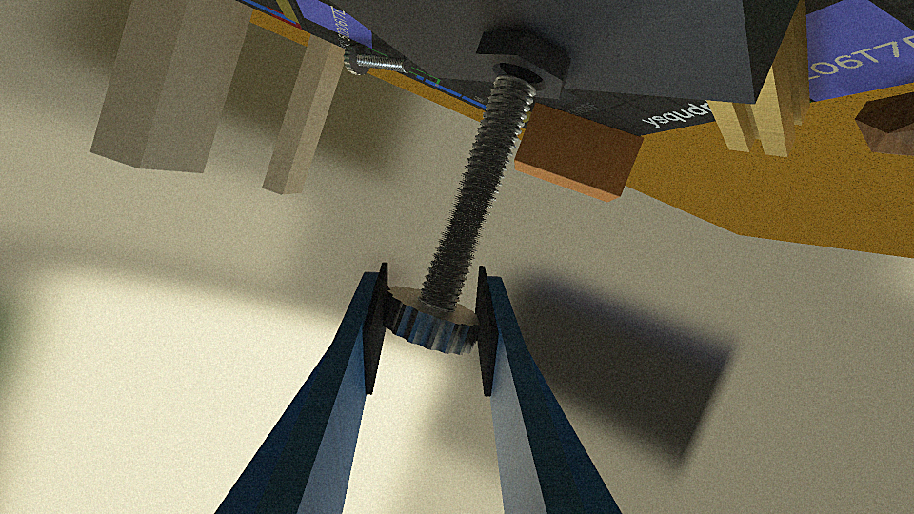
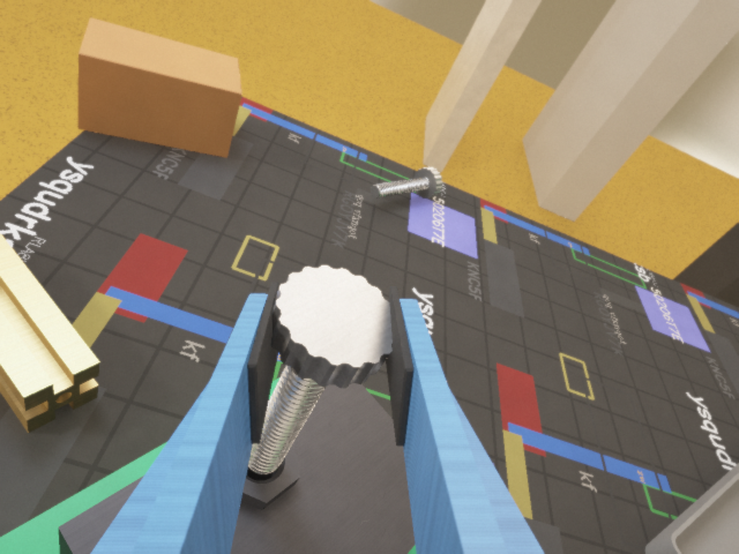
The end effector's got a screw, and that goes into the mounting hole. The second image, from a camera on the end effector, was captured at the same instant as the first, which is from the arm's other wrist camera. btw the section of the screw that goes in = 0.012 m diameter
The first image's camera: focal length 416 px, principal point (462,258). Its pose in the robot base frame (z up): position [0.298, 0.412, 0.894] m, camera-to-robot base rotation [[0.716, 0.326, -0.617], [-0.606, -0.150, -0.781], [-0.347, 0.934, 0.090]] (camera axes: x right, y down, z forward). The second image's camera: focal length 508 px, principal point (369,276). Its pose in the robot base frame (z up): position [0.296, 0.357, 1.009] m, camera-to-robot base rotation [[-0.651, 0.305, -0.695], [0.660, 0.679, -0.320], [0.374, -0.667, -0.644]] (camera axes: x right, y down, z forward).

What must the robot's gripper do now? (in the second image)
It's lined up and straight, so guide it straight in.
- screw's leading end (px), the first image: (516,84)
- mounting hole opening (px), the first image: (519,77)
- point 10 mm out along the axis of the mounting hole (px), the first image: (505,113)
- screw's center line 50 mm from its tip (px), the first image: (453,256)
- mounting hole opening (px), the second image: (261,459)
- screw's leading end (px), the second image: (263,456)
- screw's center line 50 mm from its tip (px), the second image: (309,369)
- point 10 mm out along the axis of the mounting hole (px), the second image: (269,445)
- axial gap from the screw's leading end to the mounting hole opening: 2 mm
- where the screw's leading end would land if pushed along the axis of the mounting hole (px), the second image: (261,459)
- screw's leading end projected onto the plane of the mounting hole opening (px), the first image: (518,77)

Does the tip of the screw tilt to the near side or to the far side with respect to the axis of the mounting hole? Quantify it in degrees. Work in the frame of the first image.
0°
